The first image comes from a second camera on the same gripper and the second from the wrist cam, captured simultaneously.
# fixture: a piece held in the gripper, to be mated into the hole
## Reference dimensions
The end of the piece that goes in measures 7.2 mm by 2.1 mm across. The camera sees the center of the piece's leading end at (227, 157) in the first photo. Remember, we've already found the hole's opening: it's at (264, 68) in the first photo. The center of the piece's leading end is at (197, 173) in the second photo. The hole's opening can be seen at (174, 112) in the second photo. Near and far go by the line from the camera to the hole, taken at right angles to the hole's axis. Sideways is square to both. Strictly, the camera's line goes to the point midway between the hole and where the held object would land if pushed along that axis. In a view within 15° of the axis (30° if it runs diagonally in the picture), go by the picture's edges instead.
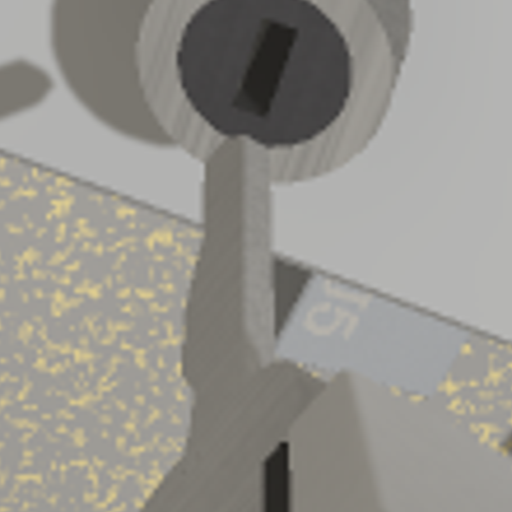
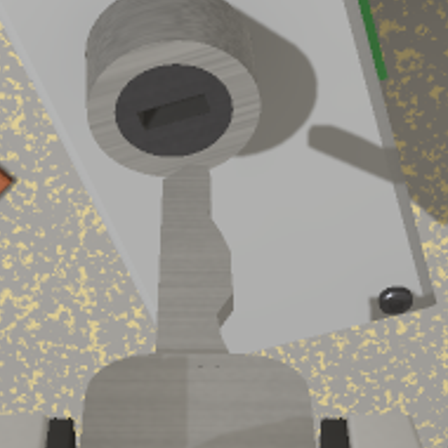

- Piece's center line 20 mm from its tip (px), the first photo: (225, 321)
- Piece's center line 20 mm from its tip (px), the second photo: (197, 284)
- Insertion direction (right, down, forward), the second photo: [-0.07, -0.73, 0.68]
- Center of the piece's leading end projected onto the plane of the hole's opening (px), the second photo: (190, 106)

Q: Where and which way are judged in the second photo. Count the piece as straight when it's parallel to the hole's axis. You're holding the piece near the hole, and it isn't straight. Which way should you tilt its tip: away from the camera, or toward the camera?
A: toward

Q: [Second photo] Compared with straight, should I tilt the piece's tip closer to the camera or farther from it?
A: Closer to the camera.
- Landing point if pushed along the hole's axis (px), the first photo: (257, 90)
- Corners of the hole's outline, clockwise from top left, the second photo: (136, 112), (204, 92), (211, 111), (144, 130)
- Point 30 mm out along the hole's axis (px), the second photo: (192, 310)

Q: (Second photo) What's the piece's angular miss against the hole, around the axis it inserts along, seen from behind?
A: 18 degrees clockwise

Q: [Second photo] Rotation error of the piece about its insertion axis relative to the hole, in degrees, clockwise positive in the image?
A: +18
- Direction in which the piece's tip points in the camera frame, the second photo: [0.00, -0.59, 0.81]
